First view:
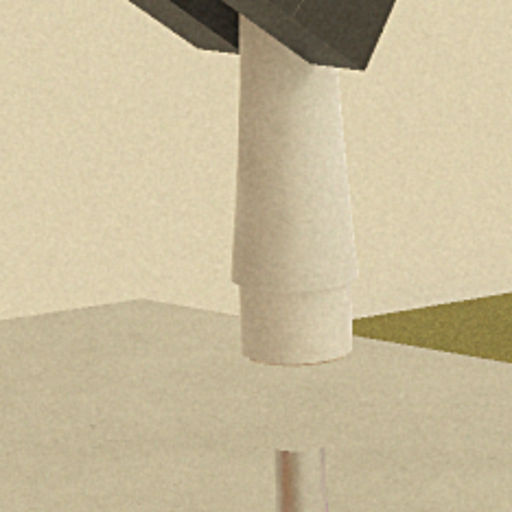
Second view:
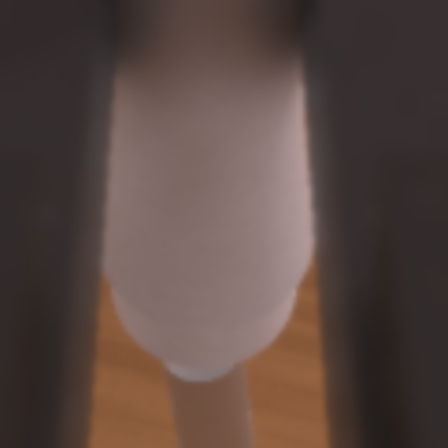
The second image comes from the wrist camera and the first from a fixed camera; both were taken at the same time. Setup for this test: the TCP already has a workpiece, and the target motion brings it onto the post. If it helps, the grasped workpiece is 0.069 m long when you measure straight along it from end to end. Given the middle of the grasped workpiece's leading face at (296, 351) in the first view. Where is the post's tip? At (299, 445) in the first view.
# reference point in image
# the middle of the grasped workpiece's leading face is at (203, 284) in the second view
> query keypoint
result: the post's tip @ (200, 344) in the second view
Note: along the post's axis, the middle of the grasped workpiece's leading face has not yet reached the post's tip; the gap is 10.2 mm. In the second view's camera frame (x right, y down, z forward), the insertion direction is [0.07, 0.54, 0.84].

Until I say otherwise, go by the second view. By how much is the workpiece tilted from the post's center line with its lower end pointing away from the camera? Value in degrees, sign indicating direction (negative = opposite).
4
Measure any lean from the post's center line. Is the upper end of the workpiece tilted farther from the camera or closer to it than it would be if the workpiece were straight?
closer
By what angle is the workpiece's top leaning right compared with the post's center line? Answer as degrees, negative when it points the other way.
4
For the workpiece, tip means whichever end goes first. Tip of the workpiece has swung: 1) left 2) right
1
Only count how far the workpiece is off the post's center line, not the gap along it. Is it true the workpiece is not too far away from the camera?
Yes
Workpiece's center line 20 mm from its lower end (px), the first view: (291, 162)
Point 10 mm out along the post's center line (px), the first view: (296, 351)
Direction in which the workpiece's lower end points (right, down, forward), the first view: [0.02, 0.98, 0.21]
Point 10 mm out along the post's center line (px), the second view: (189, 275)
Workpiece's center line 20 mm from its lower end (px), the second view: (206, 139)
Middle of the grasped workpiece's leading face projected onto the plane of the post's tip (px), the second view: (214, 354)
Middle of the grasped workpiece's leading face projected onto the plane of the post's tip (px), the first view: (300, 448)
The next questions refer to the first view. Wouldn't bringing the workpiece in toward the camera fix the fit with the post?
No
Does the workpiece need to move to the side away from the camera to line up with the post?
Yes
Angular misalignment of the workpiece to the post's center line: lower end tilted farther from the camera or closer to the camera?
Farther
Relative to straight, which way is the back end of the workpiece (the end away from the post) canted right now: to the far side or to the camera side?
Camera side
